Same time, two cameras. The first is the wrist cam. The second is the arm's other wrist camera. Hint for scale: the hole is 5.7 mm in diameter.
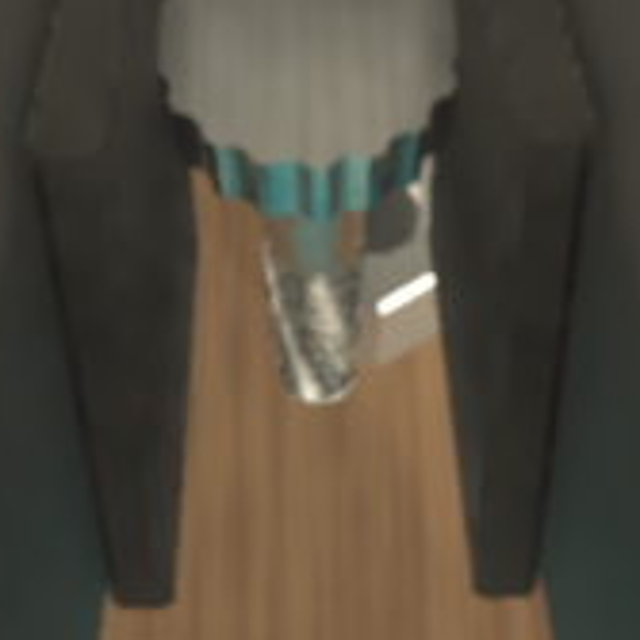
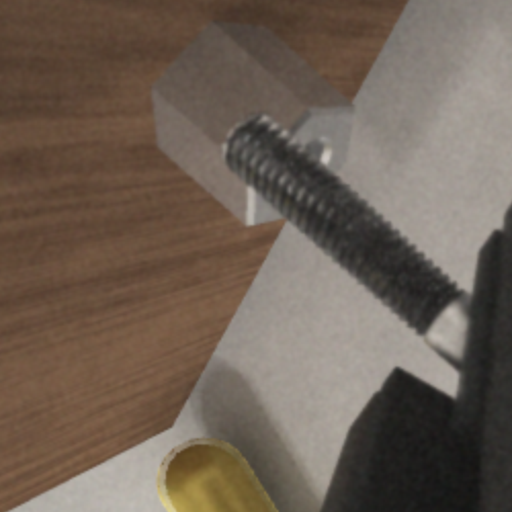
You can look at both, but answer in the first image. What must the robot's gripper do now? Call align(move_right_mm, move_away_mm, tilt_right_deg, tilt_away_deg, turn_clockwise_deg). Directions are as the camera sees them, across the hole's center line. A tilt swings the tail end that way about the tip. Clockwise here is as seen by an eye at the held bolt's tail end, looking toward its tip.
align(3.4, 10.8, 0, 0, 0)
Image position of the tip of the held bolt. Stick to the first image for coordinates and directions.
[317, 366]
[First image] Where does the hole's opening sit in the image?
[375, 210]
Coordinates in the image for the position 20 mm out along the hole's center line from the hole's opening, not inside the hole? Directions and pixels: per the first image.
[385, 40]
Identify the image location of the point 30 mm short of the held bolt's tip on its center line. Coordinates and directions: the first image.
[310, 120]
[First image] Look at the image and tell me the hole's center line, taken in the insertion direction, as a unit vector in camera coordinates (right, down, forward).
[0.01, 0.49, 0.87]
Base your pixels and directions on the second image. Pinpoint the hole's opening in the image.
[304, 169]
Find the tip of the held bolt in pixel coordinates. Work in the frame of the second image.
[245, 138]
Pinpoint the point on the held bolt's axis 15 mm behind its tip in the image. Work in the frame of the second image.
[402, 278]
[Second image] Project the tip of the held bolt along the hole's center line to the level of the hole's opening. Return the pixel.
[244, 136]
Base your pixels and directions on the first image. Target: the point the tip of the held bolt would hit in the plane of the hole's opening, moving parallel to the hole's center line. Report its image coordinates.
[317, 367]
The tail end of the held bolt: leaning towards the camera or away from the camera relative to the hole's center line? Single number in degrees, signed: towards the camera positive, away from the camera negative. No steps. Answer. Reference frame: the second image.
0
